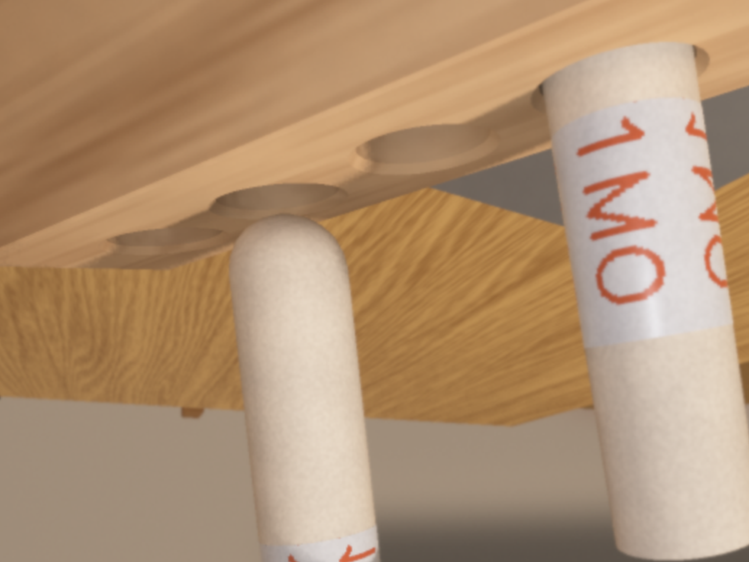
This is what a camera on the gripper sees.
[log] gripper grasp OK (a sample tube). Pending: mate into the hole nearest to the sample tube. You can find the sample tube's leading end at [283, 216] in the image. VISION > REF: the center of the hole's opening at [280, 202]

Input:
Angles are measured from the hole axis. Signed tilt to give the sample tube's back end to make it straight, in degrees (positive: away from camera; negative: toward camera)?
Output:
+2°

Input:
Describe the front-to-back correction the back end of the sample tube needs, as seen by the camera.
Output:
Leaning away from the camera

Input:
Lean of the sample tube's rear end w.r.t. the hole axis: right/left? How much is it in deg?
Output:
left, 4°

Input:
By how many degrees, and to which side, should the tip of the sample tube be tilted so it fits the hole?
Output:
4° to the left

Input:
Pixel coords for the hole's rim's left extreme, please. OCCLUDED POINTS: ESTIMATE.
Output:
[217, 208]

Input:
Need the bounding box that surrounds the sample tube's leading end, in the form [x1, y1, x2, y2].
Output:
[272, 213, 295, 219]

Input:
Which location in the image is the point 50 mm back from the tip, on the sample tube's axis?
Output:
[315, 505]

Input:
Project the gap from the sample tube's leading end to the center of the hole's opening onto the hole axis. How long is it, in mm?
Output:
2.5 mm

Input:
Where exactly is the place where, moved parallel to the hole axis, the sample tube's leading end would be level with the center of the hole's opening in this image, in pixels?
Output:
[281, 202]

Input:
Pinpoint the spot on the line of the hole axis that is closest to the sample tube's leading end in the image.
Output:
[283, 217]
